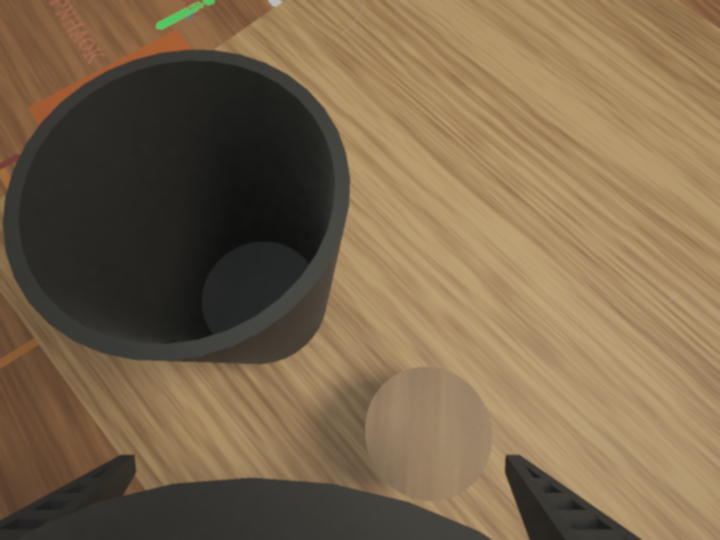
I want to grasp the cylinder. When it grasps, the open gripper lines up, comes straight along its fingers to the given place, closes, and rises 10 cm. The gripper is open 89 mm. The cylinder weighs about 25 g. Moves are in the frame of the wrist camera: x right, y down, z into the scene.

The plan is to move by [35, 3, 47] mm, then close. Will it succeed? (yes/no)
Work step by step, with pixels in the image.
Open fingertips: [302, 417] and [566, 417]
Their height above the table: 26 mm
Way in: clear.
The fingers overlap it by 7 mm from their tips.
Width at the pads: 40 mm
Once gripped, the pads press on it head-on.
Weight: about 25 g
Center of mass: [422, 431]
The pads can hold that.
Answer: yes

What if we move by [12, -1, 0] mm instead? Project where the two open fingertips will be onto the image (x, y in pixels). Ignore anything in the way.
[183, 458] and [553, 458]

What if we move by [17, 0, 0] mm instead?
[204, 463] and [573, 463]

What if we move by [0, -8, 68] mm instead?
[218, 370] and [451, 370]
